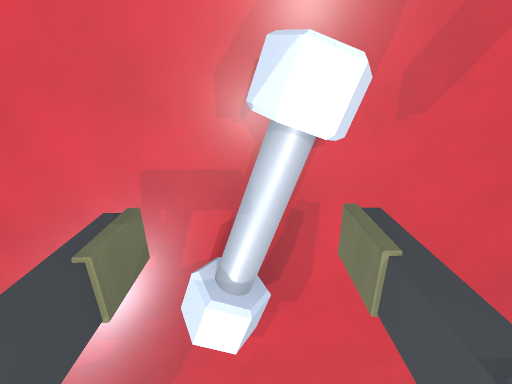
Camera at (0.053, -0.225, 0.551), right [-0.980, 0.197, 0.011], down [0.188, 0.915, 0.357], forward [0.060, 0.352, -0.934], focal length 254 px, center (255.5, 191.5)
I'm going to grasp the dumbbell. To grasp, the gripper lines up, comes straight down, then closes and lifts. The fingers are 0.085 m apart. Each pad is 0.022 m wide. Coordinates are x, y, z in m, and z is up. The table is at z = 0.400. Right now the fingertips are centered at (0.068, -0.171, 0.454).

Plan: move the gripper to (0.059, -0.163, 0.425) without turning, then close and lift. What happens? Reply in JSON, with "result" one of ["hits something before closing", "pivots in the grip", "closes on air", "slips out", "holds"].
{"result": "slips out"}
